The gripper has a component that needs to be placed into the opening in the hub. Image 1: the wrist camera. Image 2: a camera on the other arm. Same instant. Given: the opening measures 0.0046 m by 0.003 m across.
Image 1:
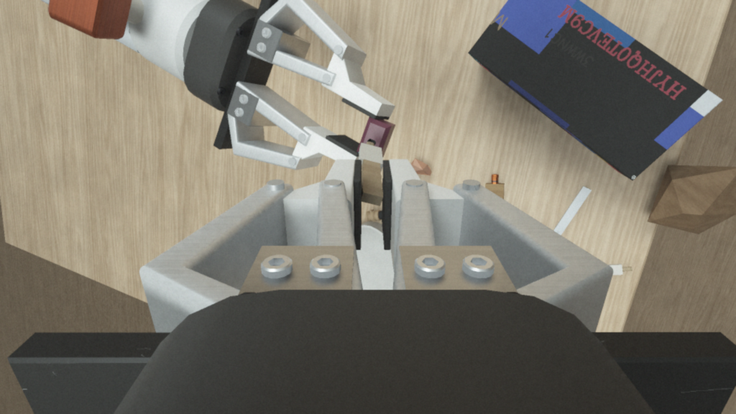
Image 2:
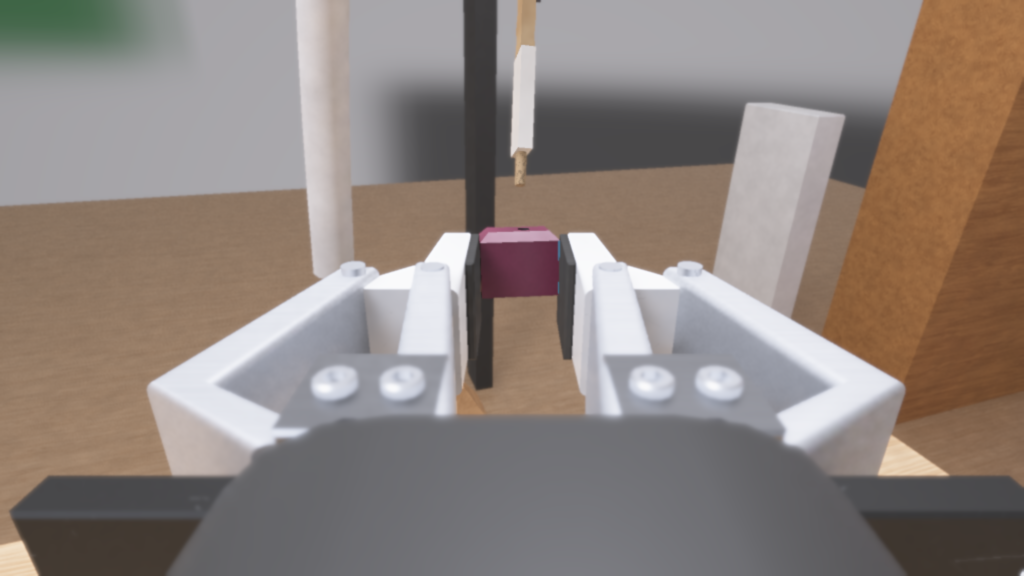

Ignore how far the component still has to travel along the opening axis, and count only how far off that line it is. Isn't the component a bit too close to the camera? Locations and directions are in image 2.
No
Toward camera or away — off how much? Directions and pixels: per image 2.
1 mm away from the camera.
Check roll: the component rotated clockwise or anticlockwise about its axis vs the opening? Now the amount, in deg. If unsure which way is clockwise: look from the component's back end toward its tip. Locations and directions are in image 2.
Hard to tell from this view: probably between 22° clockwise and 8° anticlockwise. A closer look or another angle would help.
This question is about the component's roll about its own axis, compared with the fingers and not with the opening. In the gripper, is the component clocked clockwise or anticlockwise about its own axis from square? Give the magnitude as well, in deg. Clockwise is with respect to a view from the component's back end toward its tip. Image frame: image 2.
Can't tell exactly from this view: somewhere between 30° clockwise and 0°. A closer look or another angle would help.
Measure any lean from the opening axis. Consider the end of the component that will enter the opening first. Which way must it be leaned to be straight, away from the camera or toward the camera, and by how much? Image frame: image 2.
Away from the camera, 16°
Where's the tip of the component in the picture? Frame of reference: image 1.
[370, 144]
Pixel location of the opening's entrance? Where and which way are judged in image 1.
[371, 142]
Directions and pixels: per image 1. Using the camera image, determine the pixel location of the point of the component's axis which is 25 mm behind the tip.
[370, 159]
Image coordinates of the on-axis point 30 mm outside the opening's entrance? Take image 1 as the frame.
[357, 148]
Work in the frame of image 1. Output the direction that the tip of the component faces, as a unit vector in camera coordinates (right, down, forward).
[0.00, -0.41, 0.91]
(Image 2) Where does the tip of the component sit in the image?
[520, 185]
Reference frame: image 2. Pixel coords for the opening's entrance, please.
[523, 229]
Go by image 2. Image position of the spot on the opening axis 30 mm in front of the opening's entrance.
[522, 103]
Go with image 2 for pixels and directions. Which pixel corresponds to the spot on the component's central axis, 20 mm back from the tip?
[522, 105]
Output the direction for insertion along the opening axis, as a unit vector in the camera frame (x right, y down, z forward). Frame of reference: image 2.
[0.02, 0.97, 0.25]
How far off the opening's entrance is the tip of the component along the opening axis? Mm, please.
11 mm
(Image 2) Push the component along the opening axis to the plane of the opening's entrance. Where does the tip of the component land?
[520, 228]
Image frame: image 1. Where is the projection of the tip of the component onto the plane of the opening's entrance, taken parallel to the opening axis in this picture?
[374, 142]
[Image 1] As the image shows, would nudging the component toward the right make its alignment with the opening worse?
Yes
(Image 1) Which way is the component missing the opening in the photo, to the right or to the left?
It's missing it to the right.
